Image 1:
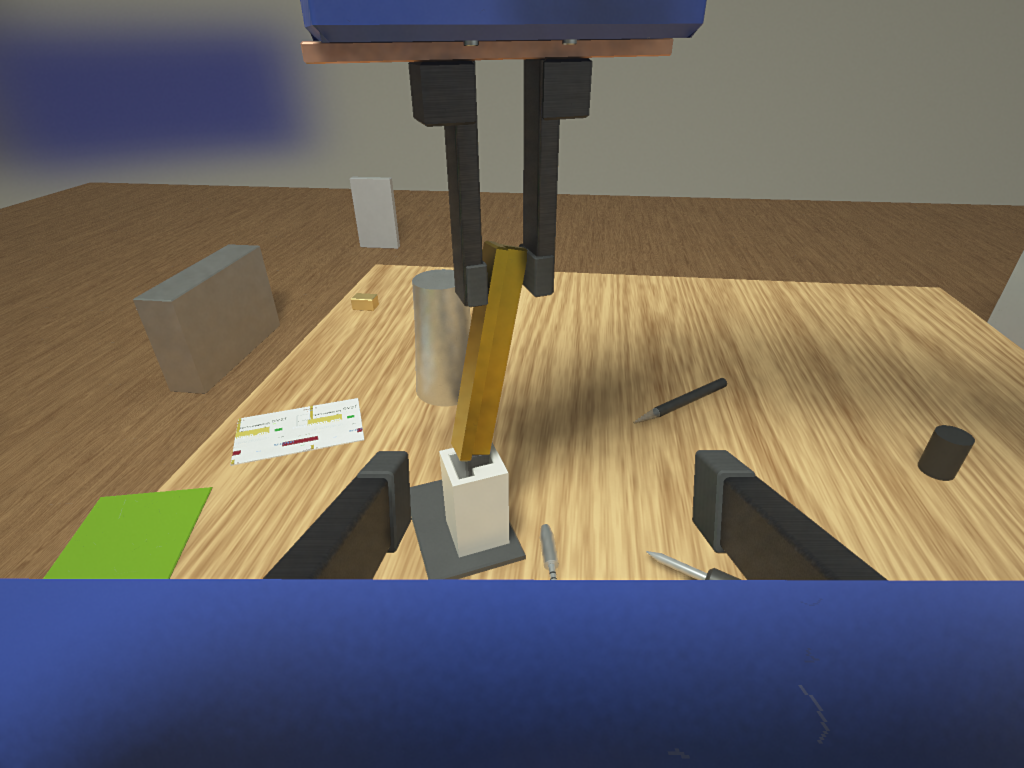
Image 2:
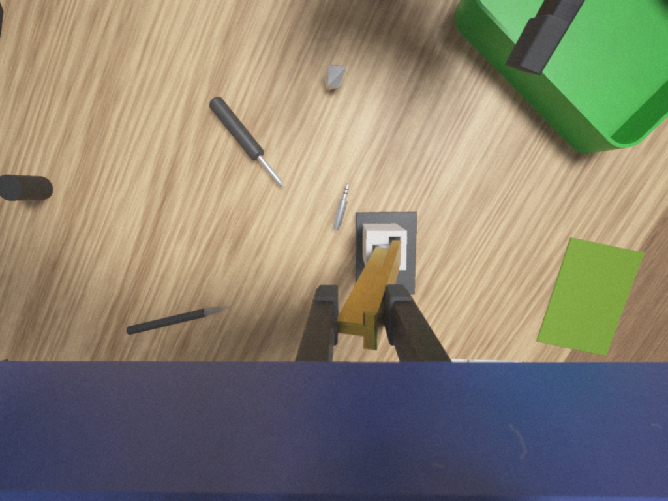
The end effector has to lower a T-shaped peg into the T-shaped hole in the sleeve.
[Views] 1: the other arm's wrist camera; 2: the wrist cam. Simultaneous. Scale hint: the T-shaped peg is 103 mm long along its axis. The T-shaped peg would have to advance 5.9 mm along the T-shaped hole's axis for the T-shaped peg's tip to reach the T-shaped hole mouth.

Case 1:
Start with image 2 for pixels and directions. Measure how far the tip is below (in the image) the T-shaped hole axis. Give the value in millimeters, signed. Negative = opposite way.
-0.5

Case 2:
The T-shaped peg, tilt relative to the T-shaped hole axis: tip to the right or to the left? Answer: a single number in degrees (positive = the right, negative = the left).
+14

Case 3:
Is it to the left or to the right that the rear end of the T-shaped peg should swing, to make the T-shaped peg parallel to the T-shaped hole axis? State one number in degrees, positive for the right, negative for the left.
+14

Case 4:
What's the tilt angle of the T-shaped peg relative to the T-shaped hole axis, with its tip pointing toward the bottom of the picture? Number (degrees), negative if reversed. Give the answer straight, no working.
-8

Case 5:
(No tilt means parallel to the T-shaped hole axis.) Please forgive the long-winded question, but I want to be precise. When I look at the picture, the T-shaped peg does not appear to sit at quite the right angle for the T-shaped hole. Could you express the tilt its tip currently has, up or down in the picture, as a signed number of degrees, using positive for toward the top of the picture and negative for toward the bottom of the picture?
+8°

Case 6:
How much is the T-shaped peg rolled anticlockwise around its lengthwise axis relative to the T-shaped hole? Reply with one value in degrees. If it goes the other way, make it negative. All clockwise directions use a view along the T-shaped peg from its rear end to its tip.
0

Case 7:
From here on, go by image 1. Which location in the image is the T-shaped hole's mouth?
[472, 461]

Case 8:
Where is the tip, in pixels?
[471, 453]

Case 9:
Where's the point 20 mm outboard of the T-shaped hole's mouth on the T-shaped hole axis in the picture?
[470, 430]

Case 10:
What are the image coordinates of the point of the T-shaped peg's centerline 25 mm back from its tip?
[479, 407]

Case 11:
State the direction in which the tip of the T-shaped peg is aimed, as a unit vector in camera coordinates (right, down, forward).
[-0.18, 0.92, 0.34]

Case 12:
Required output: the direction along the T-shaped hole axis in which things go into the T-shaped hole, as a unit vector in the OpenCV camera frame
[0.01, 0.84, 0.54]

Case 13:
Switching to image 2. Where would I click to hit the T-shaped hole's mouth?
[386, 250]

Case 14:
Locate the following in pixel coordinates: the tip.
[388, 251]

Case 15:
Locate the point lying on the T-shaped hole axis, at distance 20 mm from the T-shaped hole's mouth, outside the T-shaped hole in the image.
[390, 256]

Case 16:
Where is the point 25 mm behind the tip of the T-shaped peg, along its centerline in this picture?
[383, 264]

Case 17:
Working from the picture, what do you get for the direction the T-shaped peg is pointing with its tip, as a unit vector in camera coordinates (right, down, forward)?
[0.27, -0.29, 0.92]

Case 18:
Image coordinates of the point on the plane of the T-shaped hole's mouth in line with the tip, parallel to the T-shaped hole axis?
[387, 250]

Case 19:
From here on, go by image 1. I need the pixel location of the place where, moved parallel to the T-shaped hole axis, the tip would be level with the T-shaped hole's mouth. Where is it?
[472, 462]

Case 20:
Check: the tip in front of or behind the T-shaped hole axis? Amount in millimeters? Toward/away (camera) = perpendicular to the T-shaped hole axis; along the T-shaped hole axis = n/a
0.6 mm in front
